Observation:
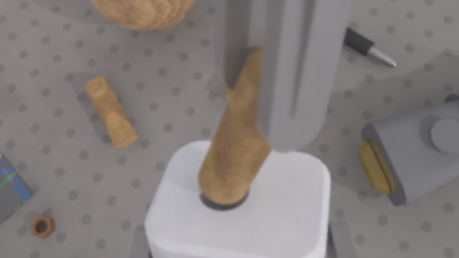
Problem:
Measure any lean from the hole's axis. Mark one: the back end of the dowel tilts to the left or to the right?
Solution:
right
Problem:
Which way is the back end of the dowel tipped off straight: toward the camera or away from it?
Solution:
The back end is tipped toward the camera.
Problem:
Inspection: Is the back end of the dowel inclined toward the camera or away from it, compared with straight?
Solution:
The back end is inclined 12° toward the camera.
